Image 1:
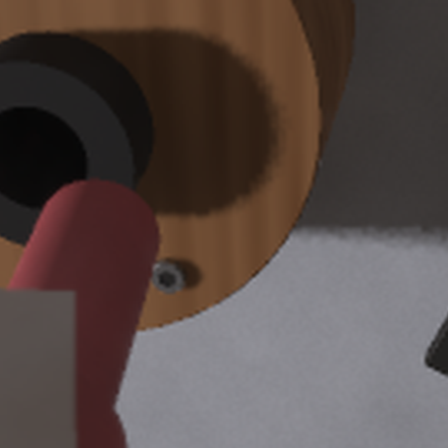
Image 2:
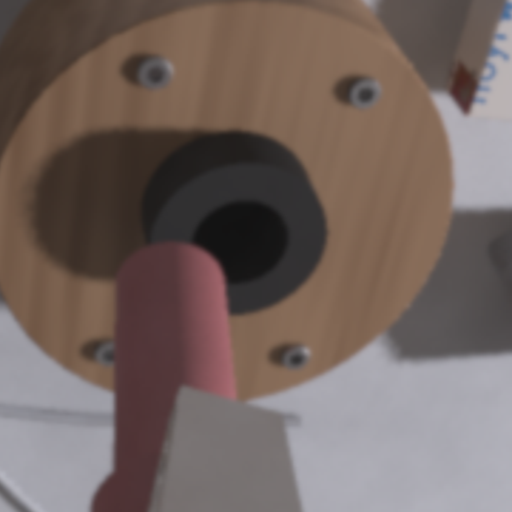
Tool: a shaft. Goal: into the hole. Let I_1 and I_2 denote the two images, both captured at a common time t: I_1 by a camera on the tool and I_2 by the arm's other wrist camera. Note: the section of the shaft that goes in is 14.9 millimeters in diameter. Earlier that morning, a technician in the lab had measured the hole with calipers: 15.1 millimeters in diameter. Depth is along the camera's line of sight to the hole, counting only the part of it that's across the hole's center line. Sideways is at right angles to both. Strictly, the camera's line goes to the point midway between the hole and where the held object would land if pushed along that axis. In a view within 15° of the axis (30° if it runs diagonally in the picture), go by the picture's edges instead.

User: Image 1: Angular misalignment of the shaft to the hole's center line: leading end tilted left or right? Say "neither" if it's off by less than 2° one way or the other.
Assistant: Left

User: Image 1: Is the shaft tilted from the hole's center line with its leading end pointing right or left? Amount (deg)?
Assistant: Left, 4°

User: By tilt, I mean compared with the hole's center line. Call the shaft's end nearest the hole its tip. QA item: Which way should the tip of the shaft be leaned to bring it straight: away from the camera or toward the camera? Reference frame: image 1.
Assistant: The tip should be leaned 6° toward the camera.

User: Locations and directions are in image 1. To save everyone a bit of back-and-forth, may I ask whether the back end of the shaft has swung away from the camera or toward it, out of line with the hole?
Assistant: Toward
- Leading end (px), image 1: [99, 235]
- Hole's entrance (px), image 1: [33, 158]
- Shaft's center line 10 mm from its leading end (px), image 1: [84, 276]
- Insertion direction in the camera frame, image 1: [0.26, -0.45, 0.86]
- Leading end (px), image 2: [169, 286]
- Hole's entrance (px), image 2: [240, 243]
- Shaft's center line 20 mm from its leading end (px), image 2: [174, 382]
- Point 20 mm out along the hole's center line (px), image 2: [268, 321]
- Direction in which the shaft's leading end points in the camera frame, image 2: [-0.12, -0.59, 0.80]
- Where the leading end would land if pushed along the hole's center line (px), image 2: [154, 229]
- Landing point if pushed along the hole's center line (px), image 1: [131, 177]
